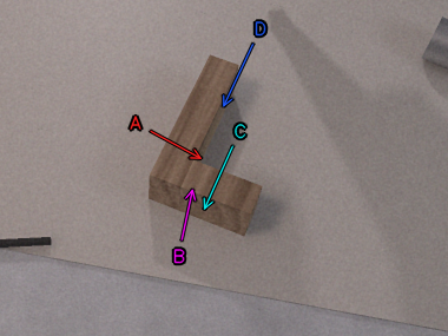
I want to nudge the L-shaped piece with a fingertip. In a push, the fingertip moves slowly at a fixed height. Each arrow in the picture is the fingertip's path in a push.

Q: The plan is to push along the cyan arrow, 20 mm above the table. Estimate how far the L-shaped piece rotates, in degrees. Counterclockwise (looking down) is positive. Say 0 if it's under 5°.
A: -16

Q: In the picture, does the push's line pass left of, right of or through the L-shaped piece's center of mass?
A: Right of it

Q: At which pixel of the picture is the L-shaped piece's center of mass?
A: (201, 150)

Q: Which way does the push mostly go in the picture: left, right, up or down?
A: down

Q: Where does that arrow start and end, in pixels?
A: From (232, 146) to (204, 208)
